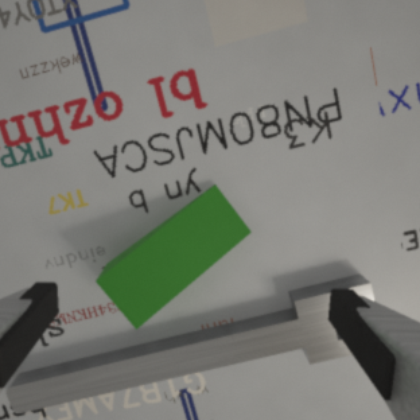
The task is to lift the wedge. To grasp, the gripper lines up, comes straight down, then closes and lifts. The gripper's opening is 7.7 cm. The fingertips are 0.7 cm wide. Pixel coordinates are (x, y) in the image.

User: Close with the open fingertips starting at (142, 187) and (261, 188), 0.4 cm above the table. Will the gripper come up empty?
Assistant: Yes
